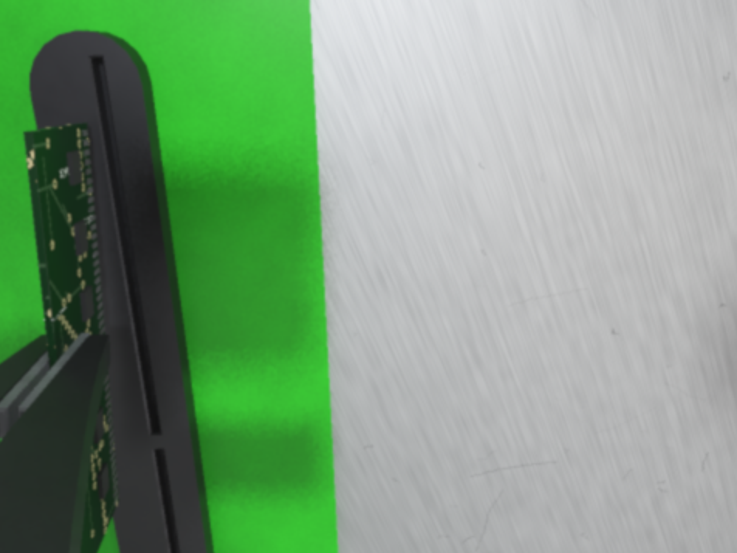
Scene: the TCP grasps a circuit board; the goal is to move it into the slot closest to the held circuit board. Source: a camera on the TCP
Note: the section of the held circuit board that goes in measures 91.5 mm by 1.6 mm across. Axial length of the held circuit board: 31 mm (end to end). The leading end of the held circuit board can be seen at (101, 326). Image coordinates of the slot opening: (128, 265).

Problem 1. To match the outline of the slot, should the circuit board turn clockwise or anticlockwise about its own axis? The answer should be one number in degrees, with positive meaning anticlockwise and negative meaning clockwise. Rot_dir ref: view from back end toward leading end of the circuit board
4
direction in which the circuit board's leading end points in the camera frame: [0.00, -0.27, 0.96]
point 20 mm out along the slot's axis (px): (105, 297)

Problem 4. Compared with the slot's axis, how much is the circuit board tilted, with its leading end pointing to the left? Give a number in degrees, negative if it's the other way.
0
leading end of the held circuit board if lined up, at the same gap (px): (121, 275)

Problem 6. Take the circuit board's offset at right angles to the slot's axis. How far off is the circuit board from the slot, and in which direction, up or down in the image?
12.5 mm down

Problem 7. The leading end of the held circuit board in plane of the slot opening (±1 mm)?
no

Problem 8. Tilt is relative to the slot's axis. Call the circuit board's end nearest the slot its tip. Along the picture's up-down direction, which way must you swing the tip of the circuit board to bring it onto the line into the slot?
Upward

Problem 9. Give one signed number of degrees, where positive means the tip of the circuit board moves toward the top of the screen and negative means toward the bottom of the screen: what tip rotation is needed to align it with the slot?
4
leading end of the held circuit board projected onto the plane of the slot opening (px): (109, 314)
